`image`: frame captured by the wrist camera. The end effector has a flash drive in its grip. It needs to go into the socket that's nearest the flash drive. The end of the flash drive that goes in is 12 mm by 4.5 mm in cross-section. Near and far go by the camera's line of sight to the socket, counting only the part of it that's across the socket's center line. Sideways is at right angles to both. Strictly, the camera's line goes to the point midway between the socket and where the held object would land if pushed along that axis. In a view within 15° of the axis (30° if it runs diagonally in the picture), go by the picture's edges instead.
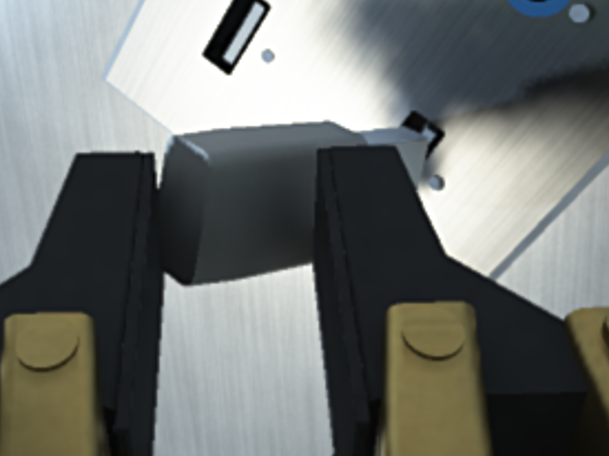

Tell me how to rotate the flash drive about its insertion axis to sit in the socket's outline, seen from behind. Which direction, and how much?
Clockwise, 27 degrees

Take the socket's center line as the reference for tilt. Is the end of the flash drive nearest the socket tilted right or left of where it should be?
right

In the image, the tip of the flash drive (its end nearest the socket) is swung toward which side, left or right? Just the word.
right

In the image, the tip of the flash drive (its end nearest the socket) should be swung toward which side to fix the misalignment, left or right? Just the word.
left

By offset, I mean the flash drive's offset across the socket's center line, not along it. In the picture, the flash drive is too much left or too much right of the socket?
Too much right

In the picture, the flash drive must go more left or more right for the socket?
More left
